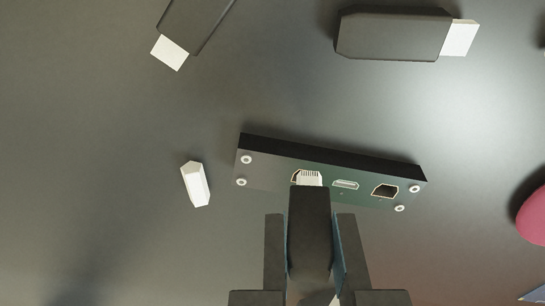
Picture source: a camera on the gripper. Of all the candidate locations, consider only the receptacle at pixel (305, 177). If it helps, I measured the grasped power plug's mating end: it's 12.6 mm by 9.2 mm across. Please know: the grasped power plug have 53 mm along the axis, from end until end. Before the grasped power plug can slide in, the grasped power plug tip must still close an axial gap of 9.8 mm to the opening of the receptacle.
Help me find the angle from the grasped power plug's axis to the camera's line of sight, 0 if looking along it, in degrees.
45.0 degrees
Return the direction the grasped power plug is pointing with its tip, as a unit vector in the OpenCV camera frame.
[0.09, -0.65, 0.76]
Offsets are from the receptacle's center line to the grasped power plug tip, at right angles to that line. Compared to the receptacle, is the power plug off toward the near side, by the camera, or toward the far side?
Toward the near side, 10.1 mm.
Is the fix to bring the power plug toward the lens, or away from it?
Away from the lens, 10.1 mm.
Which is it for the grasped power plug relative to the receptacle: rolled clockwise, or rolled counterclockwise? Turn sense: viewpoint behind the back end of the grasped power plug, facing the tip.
Counterclockwise
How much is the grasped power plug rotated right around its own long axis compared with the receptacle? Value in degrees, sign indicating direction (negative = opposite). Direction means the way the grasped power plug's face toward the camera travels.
-13.1
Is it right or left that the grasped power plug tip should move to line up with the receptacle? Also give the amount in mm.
Left, 2.1 mm
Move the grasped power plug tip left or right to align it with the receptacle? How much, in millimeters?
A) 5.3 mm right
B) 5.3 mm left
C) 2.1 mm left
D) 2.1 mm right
C
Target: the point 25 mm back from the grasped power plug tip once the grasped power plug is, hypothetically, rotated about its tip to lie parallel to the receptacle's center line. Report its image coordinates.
(312, 217)
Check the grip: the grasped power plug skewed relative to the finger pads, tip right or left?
Right
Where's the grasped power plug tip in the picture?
(309, 177)
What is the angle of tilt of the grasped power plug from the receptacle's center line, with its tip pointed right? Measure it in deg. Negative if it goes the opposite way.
+3.1
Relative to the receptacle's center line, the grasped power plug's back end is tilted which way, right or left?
Left
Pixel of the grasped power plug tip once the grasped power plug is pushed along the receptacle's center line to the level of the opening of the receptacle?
(307, 163)
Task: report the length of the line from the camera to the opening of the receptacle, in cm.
17.3 cm
